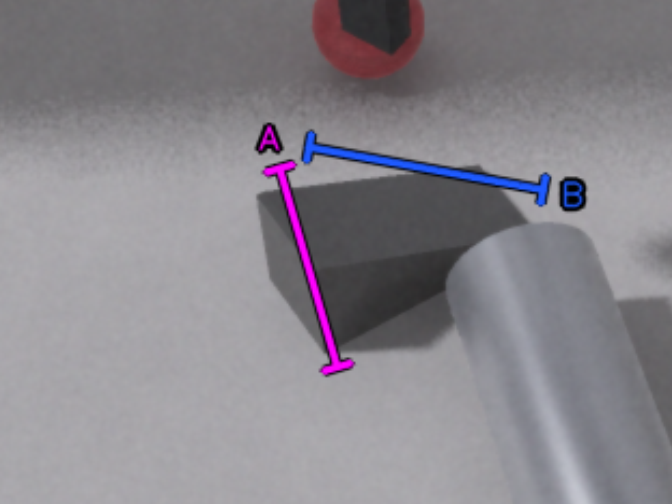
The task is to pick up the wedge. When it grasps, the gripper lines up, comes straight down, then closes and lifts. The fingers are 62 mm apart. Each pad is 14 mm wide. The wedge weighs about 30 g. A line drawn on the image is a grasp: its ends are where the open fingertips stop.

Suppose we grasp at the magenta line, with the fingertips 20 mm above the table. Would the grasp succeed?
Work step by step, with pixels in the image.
Open fingertips: (279, 168) and (337, 367)
Way in: clear.
The fingers overlap it by 14 mm from their tips.
Width at the pads: 30 mm
Once gripped, the pads press on it about 10° from head-on.
Weight: about 30 g
Center of mass: (372, 247), 19 mm horizontally from the middle of where it's gripped
The pads can hold that.
Answer: Yes.
